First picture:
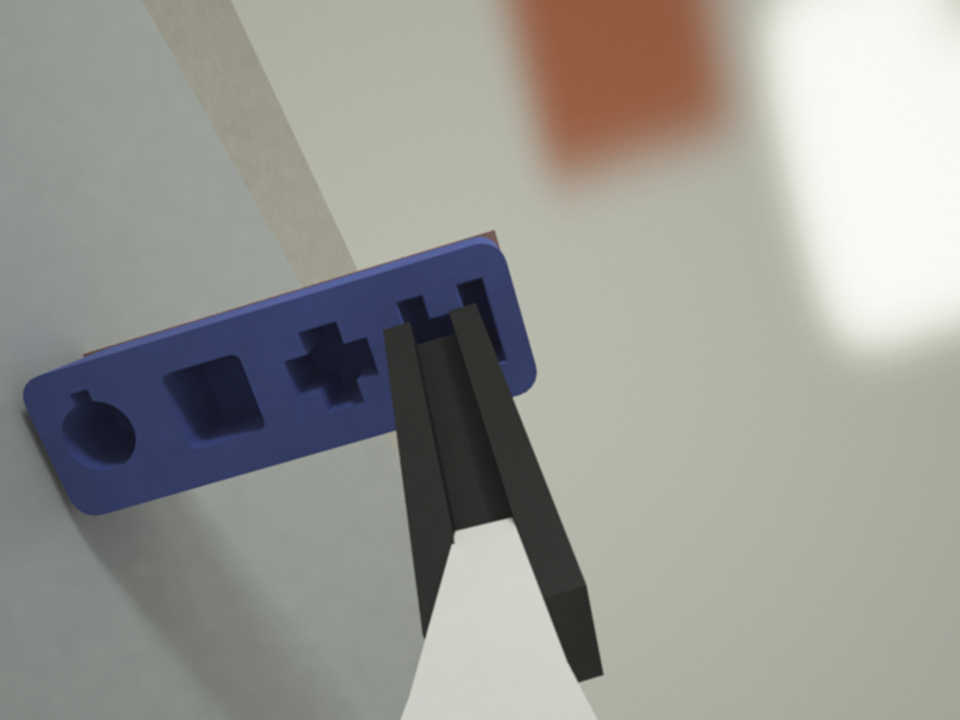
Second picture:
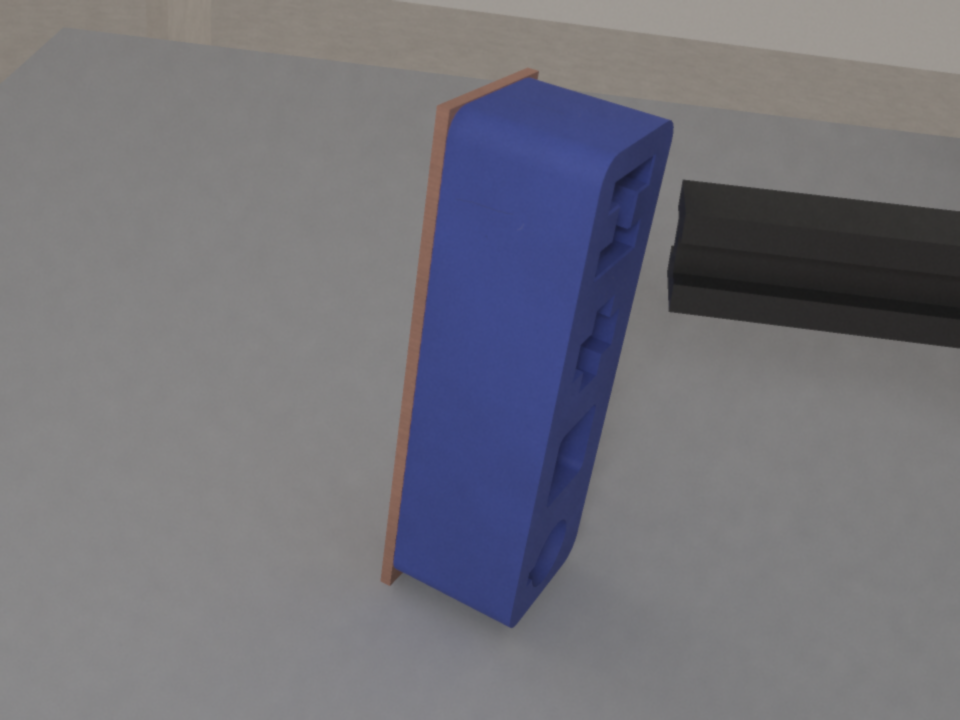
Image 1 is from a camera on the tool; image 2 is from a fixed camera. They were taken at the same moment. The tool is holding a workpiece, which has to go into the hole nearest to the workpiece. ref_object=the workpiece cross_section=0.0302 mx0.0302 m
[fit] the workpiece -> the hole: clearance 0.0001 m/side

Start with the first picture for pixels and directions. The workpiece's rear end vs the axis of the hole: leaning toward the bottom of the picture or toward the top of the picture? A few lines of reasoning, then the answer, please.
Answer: Tip at [440, 355]
50 mm back along its center line: [467, 455]
If it were straight, that would be at [433, 399]
The difference has a component of 60.2 px toward the bottom of the picture
At about 3.68 px/mm, that's 60.2 / 3.68 = 16.4 mm
Its rear end leans asin(16.4 / 50) = 19° that way, so its tip points toward the top of the picture
Final answer: down

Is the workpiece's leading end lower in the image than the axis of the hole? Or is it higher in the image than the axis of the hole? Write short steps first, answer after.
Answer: Tip at [440, 355], hole at [451, 332]
Gap along the axis ≈ 15.9 mm
Pushed straight in, it lands at [442, 344]
Its miss has a component of 12.4 px toward the bottom of the picture
Scale that way ≈ 2.8 px/mm
Offset = 12.4 / 2.8 = 4.4 mm
Final answer: lower

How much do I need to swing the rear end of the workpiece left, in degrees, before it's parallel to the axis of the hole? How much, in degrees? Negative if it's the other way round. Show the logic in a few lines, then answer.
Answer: Tip at [440, 355]
50 mm back along its center line: [467, 455]
If it were straight, that would be at [433, 399]
The difference has a component of 32.9 px right
At about 3.88 px/mm, that's 32.9 / 3.88 = 8.5 mm
Its rear end leans asin(8.5 / 50) = 10° that way, so its tip points left
Final answer: 10
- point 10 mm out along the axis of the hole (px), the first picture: [451, 338]
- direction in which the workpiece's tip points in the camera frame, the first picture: [-0.18, -0.53, 0.83]
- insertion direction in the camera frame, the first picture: [-0.01, -0.23, 0.97]
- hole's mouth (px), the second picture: [625, 217]
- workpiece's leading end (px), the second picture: [675, 244]
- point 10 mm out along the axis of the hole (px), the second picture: [656, 228]
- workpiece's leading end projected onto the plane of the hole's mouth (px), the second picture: [626, 227]
